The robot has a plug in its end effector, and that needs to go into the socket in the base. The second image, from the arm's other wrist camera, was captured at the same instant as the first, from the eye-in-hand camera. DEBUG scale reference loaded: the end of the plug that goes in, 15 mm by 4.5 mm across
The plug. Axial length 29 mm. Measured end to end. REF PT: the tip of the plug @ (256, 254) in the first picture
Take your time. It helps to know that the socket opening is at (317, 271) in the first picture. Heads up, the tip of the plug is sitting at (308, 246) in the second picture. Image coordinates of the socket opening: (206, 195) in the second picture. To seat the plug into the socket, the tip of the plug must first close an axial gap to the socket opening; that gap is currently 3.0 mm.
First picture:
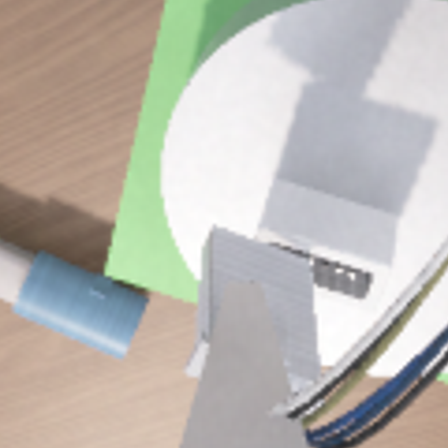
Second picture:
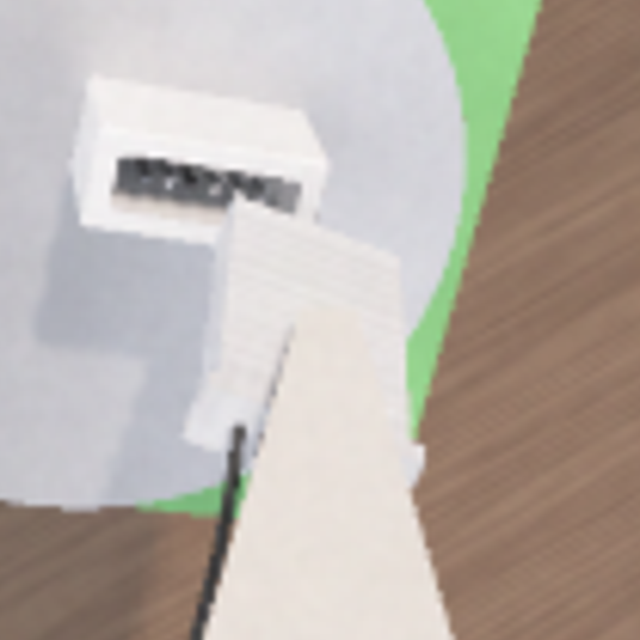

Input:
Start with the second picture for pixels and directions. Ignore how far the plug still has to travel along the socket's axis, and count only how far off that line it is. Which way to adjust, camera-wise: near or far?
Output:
Near.
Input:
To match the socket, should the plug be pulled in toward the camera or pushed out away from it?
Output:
Pulled in
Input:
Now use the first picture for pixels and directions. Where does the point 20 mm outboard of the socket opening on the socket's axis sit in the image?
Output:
(296, 364)
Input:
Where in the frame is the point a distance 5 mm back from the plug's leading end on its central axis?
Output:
(256, 273)
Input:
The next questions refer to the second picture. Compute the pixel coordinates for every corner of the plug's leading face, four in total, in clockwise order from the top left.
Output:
(235, 193), (401, 256), (379, 297), (215, 236)
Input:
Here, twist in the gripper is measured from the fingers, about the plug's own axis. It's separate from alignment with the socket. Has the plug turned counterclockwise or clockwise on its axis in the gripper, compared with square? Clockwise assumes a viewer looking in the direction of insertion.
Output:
clockwise
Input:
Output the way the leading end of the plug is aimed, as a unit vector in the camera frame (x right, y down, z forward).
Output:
[0.02, -0.46, 0.89]
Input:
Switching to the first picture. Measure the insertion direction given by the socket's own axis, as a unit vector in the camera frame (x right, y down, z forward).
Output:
[0.20, -0.54, 0.82]
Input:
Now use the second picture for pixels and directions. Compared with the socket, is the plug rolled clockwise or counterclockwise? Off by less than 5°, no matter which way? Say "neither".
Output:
clockwise
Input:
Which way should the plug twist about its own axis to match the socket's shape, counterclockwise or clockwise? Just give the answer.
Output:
counterclockwise
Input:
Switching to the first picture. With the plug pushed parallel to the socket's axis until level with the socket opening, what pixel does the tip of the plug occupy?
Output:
(260, 241)
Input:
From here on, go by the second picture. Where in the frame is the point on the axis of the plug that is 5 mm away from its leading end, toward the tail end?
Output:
(307, 277)
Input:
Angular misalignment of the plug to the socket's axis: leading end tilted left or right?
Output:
right
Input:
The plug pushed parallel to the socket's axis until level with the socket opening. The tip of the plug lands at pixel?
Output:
(302, 231)
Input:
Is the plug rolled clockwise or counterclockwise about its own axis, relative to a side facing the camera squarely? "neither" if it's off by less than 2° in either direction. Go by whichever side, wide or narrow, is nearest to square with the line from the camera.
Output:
clockwise
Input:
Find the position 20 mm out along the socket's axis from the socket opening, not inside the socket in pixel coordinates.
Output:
(239, 299)
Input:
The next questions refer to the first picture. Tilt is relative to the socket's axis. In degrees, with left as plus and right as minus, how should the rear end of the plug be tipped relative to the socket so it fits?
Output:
+9°
